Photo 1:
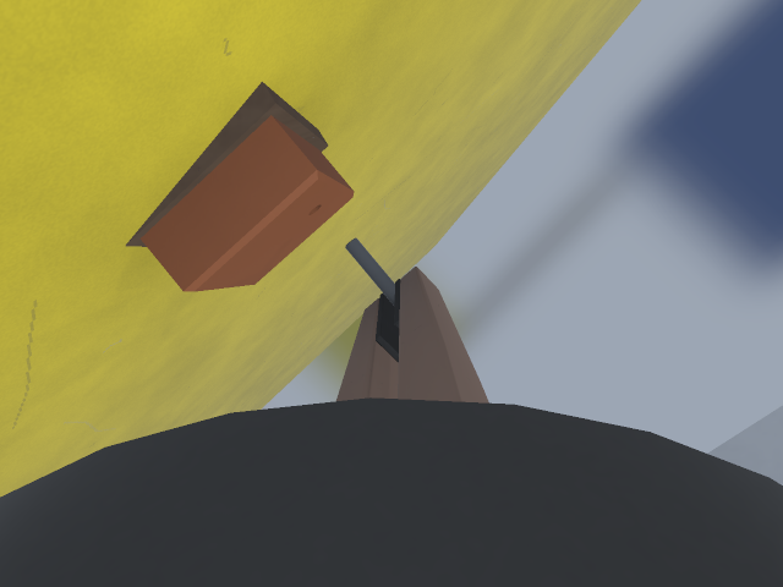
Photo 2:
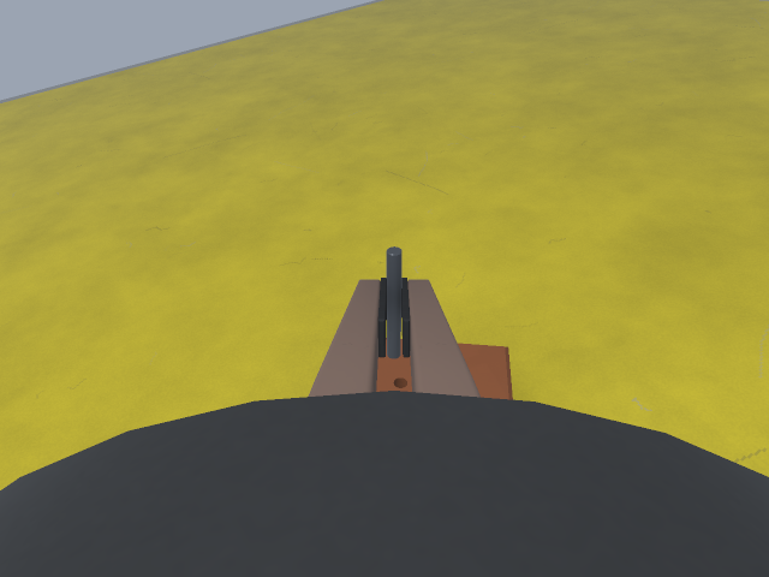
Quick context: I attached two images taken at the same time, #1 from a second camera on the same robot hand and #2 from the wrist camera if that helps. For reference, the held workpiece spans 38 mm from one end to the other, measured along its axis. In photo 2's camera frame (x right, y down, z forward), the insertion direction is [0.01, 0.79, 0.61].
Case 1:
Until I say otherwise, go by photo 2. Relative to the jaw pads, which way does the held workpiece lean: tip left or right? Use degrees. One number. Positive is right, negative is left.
0
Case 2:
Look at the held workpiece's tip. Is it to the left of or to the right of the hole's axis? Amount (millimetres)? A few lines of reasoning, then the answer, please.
Tip at (393, 354), hole at (400, 382)
Gap along the axis ≈ 13.7 mm
Pushed straight in, it lands at (393, 385)
Its miss has a component of 6.8 px left
Scale that way ≈ 3.12 px/mm
Offset = 6.8 / 3.12 = 2.2 mm
Final answer: Left, 2.2 mm
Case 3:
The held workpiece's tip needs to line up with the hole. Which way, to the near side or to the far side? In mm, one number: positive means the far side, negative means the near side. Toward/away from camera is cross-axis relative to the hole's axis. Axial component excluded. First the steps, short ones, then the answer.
Photo 2: tip at (393, 354), hole at (400, 382)
Photo 1: tip at (350, 242), hole at (315, 210)
Let g be the gap along the axis, d the offset away from photo 2's camera, and s the offset to the right in photo 2
s ≈ -2.2 mm
In photo 2 it looks 8.4 mm out along the axis: 0.68 g + 0.74 d + 0.01 s = 8.4
In photo 1 it looks 12.9 mm out along the axis: 0.97 g + 0.23 d + 0.06 s = 12.9
Solving: g = 13.7 mm, d = -1.2 mm
Final answer: 1.2
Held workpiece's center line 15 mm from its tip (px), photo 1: (385, 283)
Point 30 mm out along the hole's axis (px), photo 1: (383, 291)
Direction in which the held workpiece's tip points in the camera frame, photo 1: [-0.64, -0.77, 0.02]
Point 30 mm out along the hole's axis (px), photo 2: (401, 311)
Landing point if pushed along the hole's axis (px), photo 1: (319, 204)
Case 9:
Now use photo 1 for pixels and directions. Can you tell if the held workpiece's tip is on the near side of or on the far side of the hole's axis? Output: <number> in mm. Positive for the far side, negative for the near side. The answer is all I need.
-1.7
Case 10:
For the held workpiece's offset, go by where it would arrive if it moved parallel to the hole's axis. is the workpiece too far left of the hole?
no
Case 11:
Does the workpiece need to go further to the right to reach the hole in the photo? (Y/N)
N
